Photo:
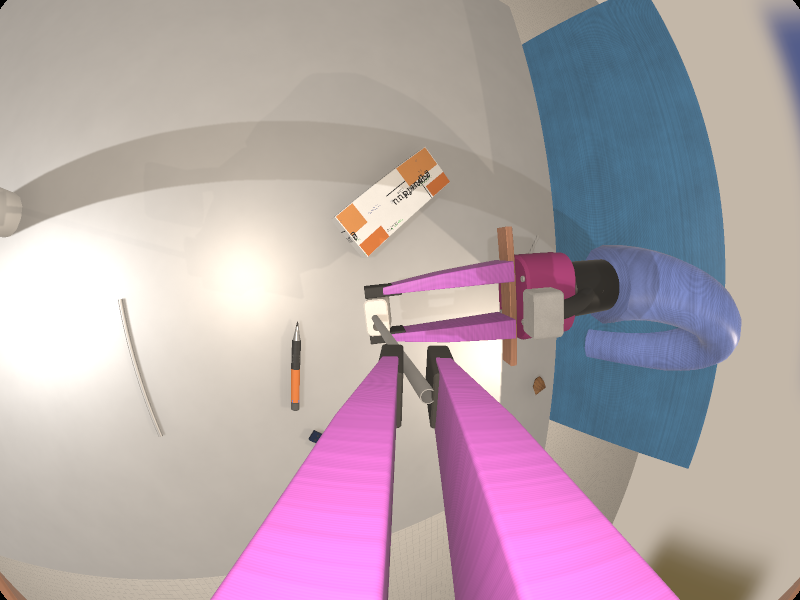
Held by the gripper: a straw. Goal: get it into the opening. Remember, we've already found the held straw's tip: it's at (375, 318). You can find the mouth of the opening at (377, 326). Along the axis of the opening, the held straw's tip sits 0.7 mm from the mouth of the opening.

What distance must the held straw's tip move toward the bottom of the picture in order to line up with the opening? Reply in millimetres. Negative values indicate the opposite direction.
+6.4
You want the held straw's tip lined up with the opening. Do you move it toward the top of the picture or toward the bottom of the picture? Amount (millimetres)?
Down, 6.4 mm
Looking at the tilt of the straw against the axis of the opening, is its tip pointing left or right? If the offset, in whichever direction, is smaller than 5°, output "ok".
Left
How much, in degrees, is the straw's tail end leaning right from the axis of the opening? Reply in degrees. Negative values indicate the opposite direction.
+12
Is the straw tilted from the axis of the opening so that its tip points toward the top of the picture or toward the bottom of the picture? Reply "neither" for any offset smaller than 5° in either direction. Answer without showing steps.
neither
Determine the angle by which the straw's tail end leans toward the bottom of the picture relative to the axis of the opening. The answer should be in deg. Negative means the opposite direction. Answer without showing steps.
-3
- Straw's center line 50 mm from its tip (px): (385, 333)
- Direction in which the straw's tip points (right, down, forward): [-0.19, -0.11, 0.98]
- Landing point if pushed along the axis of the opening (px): (375, 318)
